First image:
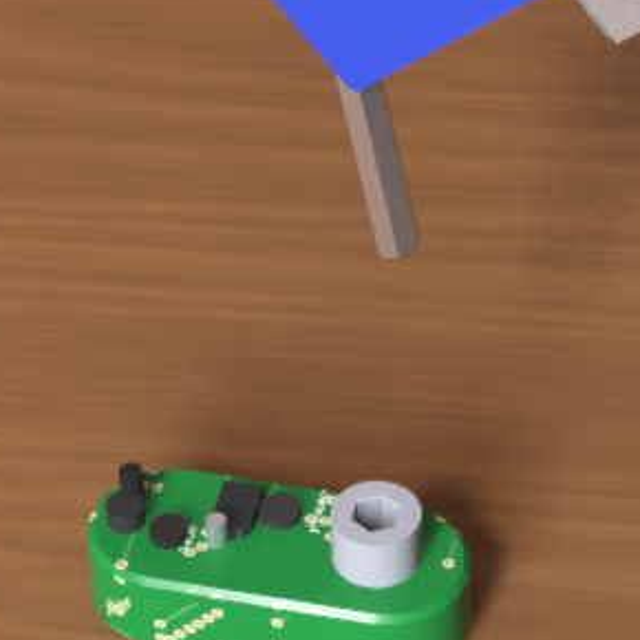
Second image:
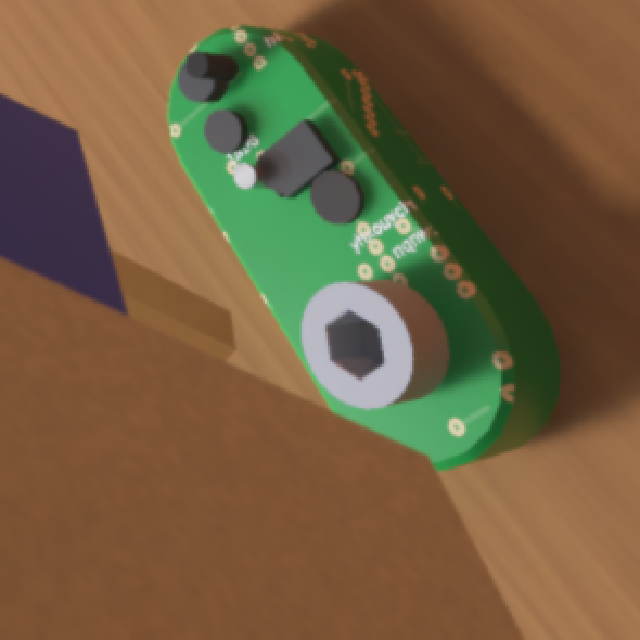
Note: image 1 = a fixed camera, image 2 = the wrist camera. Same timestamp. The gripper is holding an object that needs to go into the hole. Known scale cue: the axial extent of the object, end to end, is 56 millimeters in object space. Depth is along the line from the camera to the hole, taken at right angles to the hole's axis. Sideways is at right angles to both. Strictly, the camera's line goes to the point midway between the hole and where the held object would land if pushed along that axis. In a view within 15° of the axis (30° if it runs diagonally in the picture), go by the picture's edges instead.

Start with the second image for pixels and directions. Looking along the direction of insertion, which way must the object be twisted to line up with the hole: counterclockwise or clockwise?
clockwise
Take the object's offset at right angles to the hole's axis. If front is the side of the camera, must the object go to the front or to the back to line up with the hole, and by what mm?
To the back, 9.5 mm.
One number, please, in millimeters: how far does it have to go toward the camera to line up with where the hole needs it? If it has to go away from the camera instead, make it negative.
-9.5 mm
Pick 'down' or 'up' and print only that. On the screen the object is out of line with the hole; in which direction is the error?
up
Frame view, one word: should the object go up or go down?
down
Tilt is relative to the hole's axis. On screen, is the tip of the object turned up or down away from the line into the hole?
down
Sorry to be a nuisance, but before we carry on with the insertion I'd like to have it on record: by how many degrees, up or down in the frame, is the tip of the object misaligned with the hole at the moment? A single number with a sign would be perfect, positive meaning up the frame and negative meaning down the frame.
-17.5°
